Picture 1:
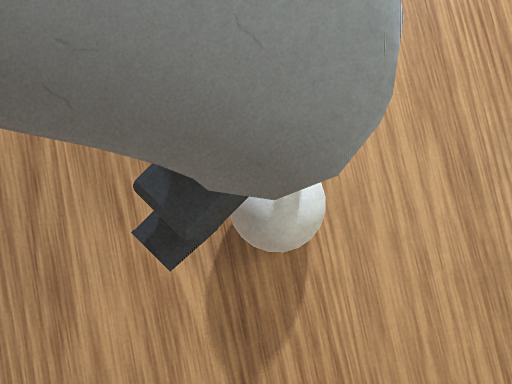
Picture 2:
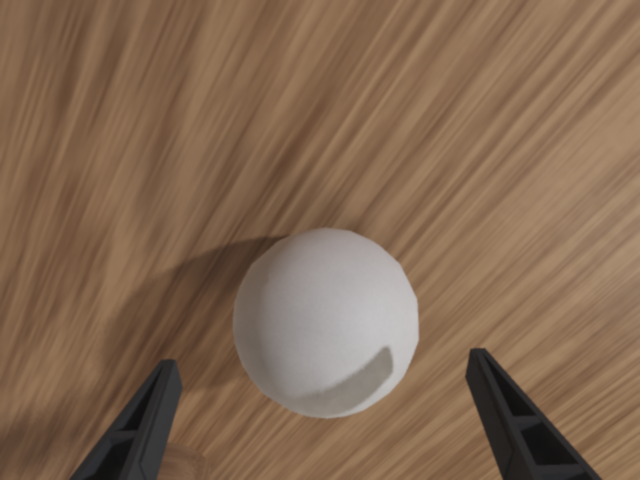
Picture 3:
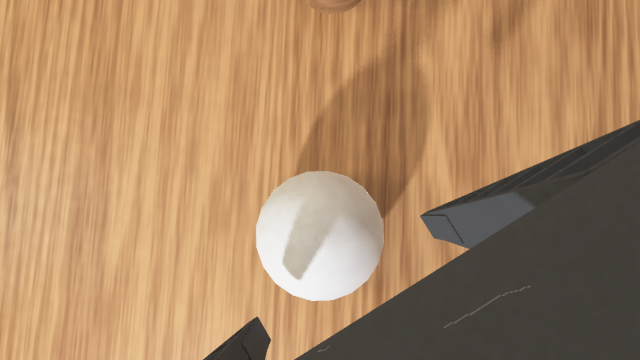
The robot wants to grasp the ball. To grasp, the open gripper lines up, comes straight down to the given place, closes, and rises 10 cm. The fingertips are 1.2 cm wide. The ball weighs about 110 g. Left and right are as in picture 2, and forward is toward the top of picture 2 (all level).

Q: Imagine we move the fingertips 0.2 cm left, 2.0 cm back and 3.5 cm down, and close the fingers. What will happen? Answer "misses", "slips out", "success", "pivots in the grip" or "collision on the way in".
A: success

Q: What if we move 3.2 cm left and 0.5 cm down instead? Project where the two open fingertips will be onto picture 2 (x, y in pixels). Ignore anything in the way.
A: (74, 361) and (354, 351)

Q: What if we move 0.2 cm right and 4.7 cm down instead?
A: (214, 276) and (436, 268)

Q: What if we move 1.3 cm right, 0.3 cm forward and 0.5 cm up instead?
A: (220, 378) and (521, 366)

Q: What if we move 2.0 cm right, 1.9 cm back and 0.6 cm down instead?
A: (256, 400) and (513, 390)

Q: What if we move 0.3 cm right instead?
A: (191, 373) and (479, 362)

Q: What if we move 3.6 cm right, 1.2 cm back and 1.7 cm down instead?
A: (305, 356) and (553, 347)

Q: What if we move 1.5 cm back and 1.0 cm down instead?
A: (194, 383) and (450, 373)
